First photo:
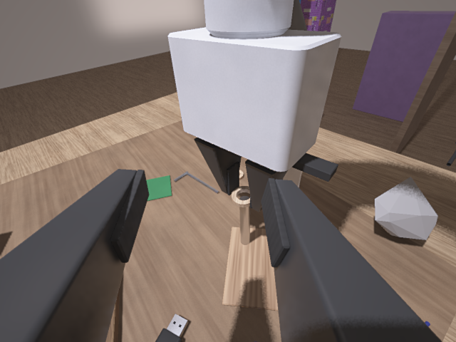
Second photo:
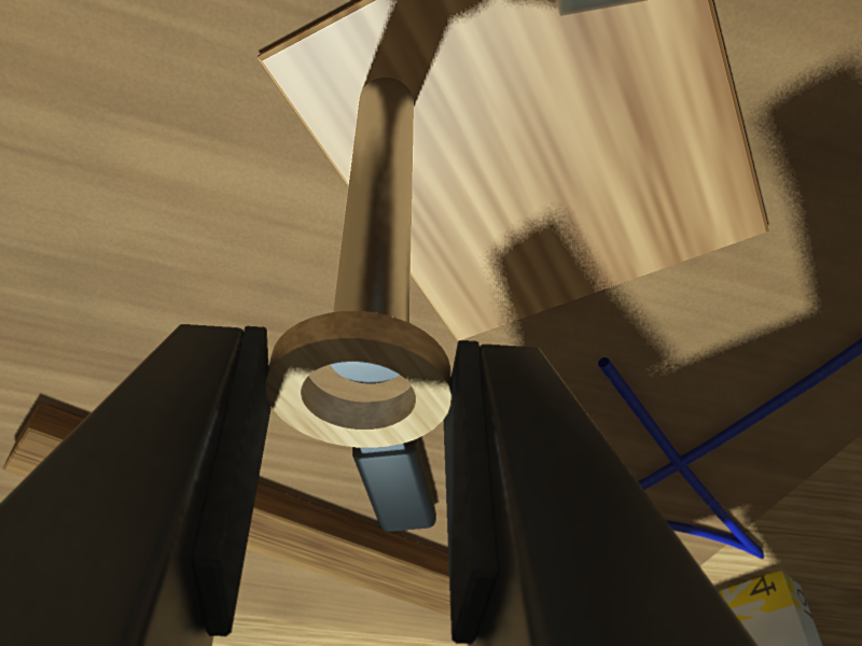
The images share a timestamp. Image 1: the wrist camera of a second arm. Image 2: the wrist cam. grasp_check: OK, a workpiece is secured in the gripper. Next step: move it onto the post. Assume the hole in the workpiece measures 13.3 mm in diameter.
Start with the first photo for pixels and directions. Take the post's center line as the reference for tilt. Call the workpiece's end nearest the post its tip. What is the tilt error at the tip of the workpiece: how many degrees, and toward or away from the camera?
2° away from the camera
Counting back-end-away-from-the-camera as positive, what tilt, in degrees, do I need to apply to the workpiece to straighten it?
2 degrees
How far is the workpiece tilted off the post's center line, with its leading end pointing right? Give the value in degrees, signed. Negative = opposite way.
3
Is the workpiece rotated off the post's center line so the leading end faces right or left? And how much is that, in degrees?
3 degrees right
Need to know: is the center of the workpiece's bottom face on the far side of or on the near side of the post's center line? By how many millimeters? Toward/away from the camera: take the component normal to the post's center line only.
0.4 mm to the far side
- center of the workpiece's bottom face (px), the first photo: (244, 197)
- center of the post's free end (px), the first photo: (244, 199)
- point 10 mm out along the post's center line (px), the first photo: (244, 191)
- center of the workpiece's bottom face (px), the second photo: (361, 369)
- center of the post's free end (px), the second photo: (368, 357)
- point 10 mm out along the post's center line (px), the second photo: (363, 423)
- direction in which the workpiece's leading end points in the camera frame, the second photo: [0.02, -0.75, 0.66]
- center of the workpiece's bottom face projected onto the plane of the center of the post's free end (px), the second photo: (362, 357)
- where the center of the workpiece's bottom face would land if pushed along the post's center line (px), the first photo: (244, 199)
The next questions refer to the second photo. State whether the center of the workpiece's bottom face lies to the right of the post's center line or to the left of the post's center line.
left
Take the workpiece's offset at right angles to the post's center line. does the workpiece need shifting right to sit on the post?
yes
